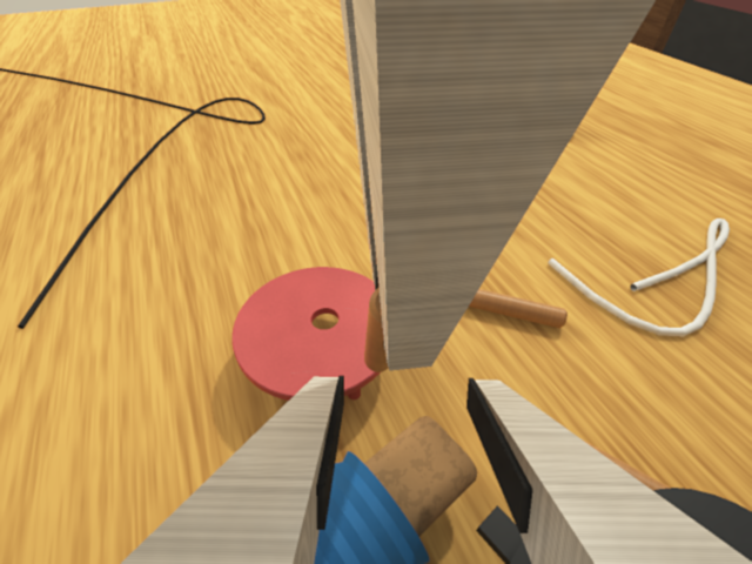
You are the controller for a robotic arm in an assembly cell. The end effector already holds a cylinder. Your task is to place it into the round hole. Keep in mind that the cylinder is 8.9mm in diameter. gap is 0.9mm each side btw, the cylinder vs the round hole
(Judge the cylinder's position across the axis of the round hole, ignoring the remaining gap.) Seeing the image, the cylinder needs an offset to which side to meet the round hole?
The left
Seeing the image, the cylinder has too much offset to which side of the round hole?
The right
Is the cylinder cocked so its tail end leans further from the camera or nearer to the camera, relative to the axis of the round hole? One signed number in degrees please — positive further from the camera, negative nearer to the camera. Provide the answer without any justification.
-22
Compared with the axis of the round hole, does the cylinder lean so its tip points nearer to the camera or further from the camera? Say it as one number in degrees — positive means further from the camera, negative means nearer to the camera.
22
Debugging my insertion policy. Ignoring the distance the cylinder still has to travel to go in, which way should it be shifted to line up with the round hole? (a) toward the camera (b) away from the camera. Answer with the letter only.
b
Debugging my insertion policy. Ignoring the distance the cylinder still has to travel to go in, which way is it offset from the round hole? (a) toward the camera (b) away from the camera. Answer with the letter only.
a
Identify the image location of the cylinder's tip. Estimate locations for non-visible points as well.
(378, 358)
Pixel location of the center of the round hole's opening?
(324, 318)
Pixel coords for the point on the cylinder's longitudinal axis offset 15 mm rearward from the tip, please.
(381, 346)
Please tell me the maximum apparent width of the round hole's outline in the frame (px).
28
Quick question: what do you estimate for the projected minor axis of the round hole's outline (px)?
22
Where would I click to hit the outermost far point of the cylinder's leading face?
(377, 348)
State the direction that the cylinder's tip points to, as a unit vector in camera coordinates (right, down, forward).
[-0.05, 0.39, 0.92]
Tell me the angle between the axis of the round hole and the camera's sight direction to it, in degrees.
40
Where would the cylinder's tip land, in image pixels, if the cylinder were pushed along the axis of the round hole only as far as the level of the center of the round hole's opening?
(377, 381)
